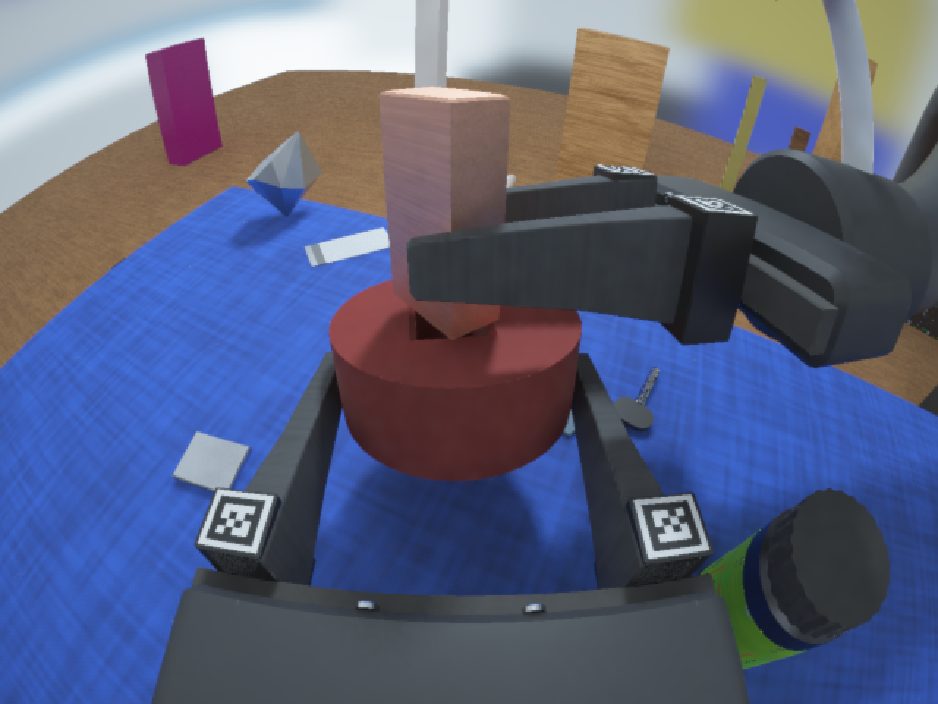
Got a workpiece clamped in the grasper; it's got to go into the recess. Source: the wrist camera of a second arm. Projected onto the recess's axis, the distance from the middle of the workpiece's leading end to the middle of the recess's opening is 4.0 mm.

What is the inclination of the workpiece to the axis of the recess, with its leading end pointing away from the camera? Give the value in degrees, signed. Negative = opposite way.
8
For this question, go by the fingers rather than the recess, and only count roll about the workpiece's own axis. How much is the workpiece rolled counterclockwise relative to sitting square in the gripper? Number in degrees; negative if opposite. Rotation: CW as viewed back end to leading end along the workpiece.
31
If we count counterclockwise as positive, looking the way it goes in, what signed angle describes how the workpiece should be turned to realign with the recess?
-31°
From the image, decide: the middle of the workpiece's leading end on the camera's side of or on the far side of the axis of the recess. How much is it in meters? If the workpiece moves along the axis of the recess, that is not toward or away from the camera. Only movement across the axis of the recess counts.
0.008 m to the camera's side
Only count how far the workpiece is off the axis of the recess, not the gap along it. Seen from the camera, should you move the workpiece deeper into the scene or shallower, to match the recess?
Deeper
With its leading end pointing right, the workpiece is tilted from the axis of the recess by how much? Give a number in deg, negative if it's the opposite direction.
-1
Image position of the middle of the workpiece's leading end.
(443, 307)
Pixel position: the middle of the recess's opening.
(447, 308)
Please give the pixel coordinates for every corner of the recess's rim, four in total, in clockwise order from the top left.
(413, 289), (472, 285), (489, 331), (416, 336)
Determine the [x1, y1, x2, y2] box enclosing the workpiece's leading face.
[396, 280, 495, 340]
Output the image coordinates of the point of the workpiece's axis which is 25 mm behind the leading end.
(442, 229)
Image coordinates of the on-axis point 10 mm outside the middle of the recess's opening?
(446, 278)
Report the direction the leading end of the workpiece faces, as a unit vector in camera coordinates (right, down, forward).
[0.00, 0.78, 0.62]
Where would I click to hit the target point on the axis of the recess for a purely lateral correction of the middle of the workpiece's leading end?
(447, 296)
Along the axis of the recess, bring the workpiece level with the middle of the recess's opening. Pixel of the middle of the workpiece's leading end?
(444, 319)
